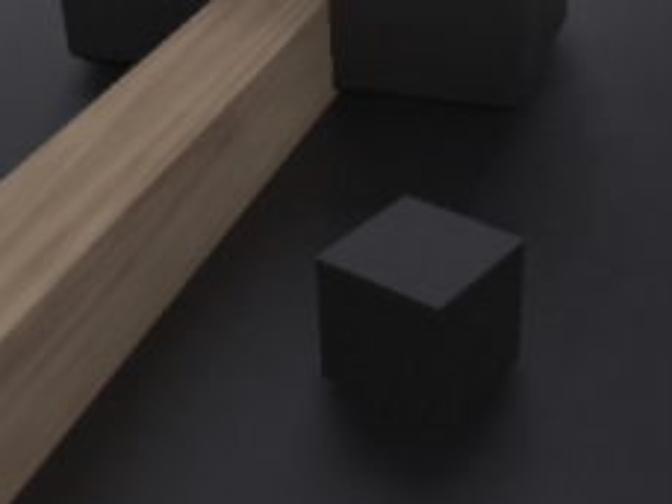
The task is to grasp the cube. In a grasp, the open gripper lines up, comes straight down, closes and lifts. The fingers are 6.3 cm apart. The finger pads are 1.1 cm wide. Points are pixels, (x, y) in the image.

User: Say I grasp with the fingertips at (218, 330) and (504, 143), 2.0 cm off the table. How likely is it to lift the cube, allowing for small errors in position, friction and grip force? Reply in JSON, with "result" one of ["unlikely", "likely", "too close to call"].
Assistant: {"result": "too close to call"}
